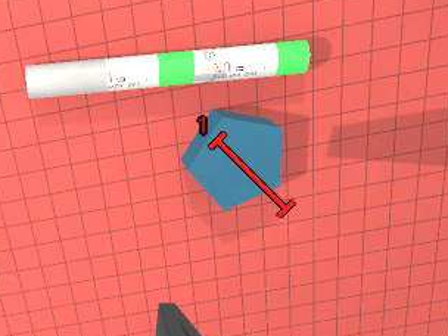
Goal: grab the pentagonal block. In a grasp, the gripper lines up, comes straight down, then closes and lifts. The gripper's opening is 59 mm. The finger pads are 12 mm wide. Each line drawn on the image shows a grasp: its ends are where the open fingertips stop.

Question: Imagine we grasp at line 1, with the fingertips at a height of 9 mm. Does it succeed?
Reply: No
